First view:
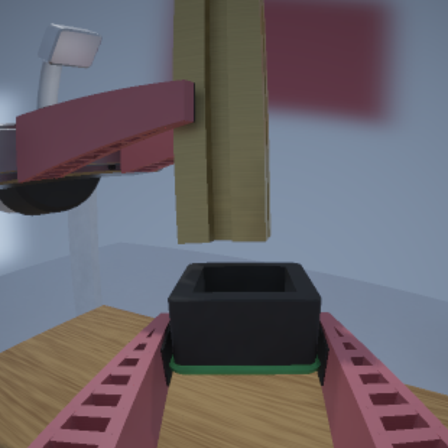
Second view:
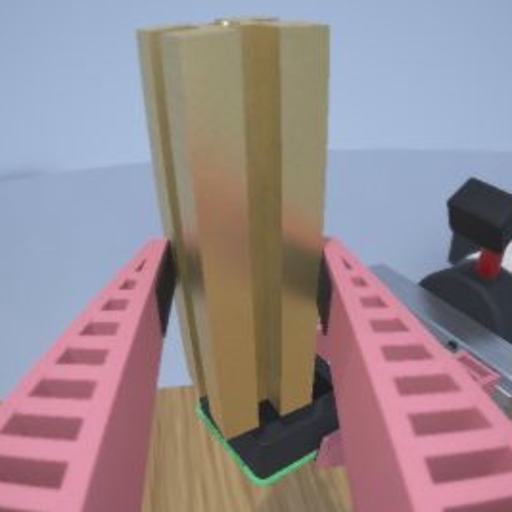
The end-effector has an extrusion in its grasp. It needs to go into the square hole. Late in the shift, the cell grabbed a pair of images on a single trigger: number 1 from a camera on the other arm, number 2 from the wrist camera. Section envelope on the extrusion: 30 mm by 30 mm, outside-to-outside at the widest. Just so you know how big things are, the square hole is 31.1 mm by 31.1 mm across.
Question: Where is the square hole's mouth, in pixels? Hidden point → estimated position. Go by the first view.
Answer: (244, 277)

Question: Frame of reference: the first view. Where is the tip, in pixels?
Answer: (228, 239)

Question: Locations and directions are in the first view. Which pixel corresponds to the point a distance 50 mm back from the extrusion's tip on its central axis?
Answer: (224, 109)

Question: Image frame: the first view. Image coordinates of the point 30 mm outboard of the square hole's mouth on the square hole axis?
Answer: (244, 187)

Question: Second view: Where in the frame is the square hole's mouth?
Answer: (277, 380)

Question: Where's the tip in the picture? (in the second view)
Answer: (247, 389)

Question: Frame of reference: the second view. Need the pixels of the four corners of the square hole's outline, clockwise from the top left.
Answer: (218, 371), (285, 342), (336, 388), (267, 425)

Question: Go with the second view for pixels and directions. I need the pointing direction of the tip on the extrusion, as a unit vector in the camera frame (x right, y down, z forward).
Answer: [0.03, 0.79, 0.61]

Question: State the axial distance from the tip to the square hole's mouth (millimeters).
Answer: 10 mm

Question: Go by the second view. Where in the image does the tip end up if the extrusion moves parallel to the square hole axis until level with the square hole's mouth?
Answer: (247, 409)

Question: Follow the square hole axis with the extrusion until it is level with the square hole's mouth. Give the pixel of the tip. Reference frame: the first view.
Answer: (228, 265)

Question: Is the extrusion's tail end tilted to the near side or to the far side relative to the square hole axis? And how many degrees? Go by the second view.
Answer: Near side, 4°

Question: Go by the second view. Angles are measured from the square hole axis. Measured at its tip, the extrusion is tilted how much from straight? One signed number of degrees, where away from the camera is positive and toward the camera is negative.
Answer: +4°

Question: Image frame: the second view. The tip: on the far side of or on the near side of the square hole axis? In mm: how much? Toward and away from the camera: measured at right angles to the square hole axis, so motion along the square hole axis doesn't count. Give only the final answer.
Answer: Near side, 15 mm

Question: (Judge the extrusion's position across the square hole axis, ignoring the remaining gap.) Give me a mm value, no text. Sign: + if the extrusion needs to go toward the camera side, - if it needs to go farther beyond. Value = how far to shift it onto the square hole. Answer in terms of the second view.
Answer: -15

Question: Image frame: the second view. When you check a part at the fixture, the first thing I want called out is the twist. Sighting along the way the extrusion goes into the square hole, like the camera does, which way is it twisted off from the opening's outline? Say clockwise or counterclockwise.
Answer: clockwise

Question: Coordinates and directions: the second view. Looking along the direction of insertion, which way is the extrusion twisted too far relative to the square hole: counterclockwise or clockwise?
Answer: clockwise

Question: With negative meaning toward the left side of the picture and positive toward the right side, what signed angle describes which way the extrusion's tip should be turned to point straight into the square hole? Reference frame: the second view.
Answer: -4°

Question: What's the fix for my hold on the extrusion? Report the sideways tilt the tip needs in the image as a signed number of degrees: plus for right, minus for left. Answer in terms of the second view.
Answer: -4°

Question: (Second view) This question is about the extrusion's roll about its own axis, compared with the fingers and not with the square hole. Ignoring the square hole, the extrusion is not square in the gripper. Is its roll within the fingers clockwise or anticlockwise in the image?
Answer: Anticlockwise

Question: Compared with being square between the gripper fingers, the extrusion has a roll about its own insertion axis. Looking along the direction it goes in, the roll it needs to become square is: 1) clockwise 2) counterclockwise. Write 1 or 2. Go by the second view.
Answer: 1

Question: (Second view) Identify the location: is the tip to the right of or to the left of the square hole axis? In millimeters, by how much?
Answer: Left, 10 mm

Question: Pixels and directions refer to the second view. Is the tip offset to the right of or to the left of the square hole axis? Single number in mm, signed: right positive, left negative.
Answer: -10
